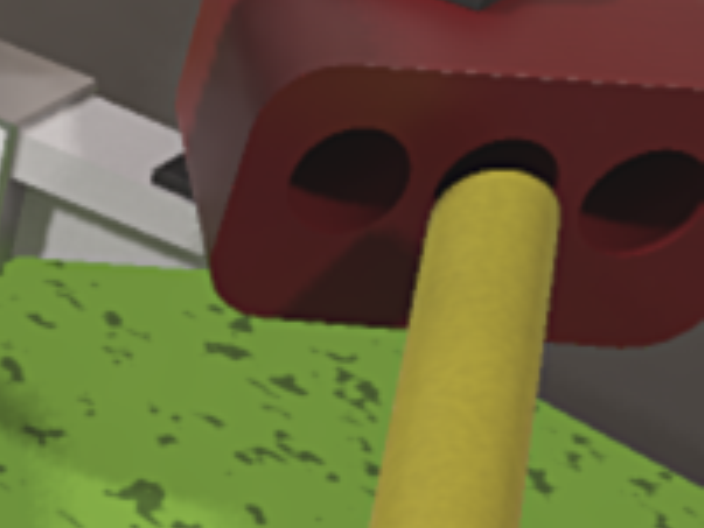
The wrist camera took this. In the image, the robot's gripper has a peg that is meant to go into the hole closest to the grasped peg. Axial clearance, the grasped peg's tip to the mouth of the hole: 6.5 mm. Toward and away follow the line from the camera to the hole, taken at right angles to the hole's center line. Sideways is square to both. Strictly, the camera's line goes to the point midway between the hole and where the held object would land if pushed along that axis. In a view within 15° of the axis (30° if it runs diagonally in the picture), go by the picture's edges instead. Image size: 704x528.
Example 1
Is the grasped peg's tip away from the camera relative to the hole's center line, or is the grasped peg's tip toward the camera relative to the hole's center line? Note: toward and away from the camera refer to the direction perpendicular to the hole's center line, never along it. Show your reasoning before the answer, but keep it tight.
Leading end at x=493, y=222, hole at x=494, y=193
Gap along the axis ≈ 6.5 mm
Pushed straight in, it lands at x=474, y=178
Its miss has a component of 21.7 px toward the camera
Scale that way ≈ 11.02 px/mm
Offset = 21.7 / 11.02 = 2.0 mm
=> toward
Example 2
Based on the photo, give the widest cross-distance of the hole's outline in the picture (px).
136
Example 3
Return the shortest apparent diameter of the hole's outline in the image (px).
96
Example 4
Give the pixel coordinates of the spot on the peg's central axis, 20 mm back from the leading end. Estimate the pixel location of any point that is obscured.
x=464, y=395
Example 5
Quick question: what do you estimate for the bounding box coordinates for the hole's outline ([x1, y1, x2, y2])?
[431, 138, 559, 245]
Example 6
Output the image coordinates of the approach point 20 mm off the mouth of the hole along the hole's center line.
x=559, y=337
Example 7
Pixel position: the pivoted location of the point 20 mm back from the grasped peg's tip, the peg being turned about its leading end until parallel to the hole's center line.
x=560, y=377
